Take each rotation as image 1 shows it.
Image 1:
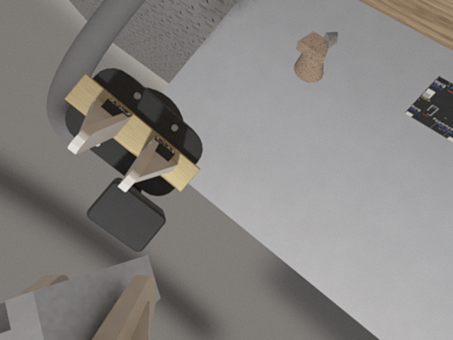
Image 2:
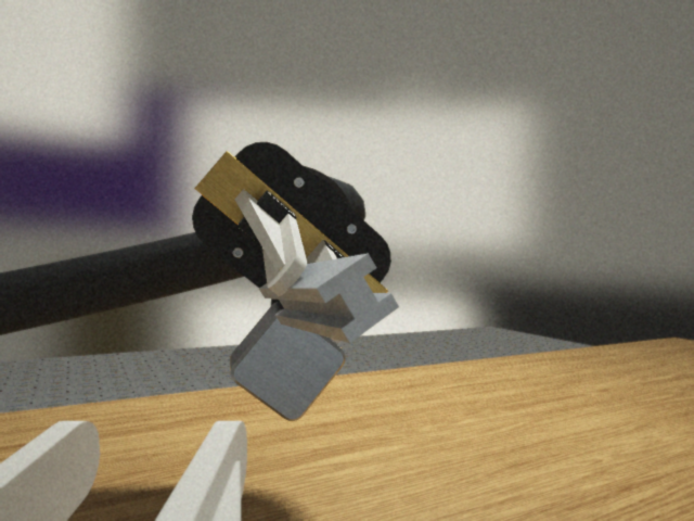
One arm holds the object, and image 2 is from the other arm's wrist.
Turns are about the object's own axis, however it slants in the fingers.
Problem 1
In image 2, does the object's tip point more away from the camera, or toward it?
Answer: Toward

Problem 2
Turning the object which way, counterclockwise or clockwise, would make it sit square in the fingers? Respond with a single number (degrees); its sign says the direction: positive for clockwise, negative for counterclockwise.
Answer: +19.1

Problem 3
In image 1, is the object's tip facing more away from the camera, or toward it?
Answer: Away
